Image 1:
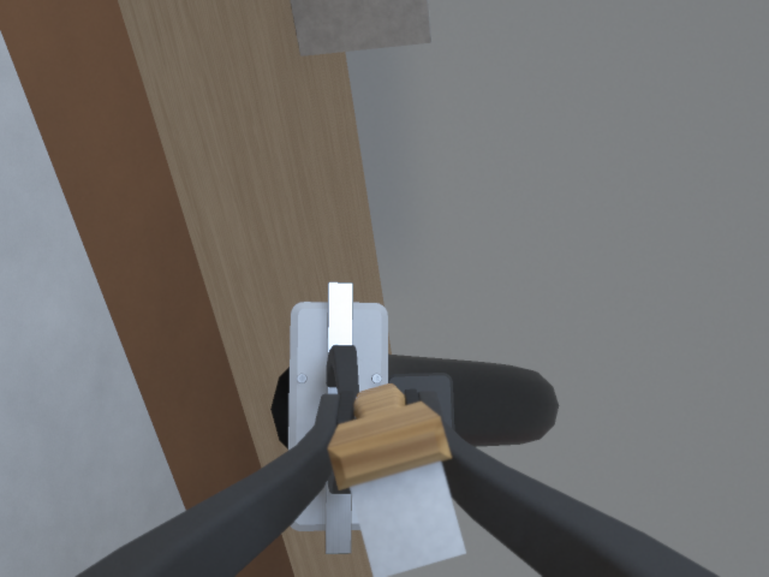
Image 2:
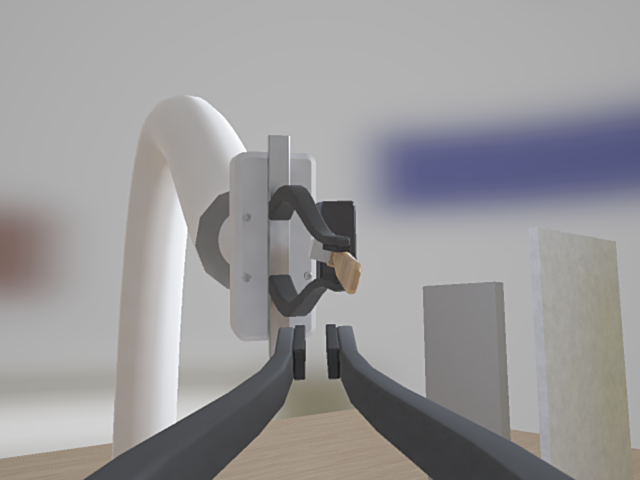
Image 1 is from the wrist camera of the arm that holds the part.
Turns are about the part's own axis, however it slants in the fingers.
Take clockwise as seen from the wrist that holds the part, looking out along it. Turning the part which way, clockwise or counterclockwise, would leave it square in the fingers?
Clockwise
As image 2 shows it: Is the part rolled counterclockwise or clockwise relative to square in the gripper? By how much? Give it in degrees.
Clockwise, 14°
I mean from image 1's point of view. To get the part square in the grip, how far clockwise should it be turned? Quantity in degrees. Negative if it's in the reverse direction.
14
